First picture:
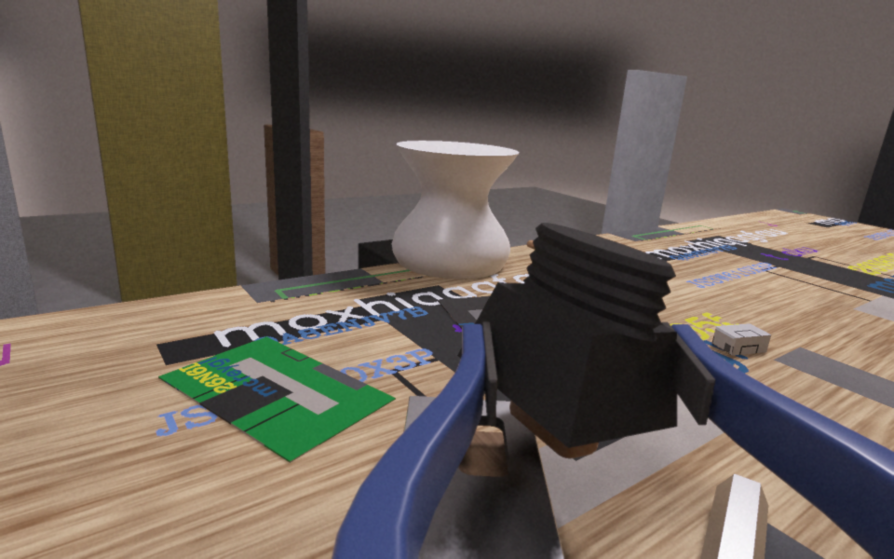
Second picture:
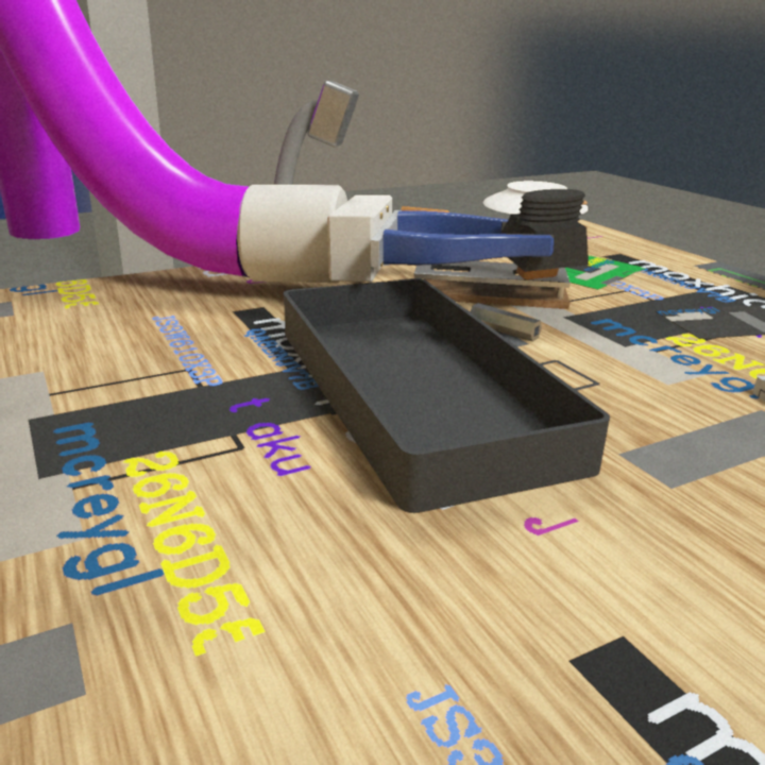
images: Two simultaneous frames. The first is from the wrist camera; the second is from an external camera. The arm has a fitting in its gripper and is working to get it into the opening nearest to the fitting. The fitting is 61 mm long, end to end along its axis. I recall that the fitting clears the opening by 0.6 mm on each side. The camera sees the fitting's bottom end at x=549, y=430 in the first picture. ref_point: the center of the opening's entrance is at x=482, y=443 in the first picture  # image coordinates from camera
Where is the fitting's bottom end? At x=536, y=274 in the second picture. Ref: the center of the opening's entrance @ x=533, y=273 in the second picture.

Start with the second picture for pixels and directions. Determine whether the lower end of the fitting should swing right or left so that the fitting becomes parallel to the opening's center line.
right

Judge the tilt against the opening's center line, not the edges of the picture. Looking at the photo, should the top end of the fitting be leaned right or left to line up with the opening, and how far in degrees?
Left, 5°

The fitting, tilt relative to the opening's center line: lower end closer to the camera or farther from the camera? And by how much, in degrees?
7 degrees farther

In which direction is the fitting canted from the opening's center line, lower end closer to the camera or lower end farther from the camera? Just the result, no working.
farther

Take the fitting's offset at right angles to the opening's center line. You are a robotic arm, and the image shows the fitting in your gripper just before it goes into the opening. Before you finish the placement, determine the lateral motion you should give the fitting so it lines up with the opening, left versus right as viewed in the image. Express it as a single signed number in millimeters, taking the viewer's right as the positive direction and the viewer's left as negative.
-2.4 mm

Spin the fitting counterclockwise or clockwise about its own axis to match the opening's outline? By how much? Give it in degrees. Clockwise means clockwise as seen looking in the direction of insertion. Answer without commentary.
31 degrees clockwise

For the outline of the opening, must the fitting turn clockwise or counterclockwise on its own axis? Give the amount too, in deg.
31 degrees clockwise

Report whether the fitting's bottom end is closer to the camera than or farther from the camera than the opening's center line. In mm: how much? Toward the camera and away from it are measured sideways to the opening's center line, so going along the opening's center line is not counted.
20.4 mm closer

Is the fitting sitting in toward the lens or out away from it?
in

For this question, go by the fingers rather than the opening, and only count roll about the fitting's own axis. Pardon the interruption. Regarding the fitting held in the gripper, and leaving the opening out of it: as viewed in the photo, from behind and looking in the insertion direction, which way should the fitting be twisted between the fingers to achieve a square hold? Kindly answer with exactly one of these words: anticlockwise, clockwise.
clockwise

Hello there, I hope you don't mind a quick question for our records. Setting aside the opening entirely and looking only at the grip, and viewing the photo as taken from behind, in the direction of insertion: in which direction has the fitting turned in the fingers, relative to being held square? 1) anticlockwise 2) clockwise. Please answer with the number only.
1
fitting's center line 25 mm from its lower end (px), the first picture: x=569, y=357
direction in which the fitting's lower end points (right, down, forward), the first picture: [-0.19, 0.95, 0.25]
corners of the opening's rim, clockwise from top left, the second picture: x=512, y=269, x=553, y=271, x=554, y=277, x=513, y=275
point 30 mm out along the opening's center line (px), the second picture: x=538, y=234
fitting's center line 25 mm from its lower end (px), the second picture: x=543, y=242
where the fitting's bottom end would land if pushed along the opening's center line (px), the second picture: x=535, y=281
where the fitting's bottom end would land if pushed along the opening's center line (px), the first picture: x=547, y=445
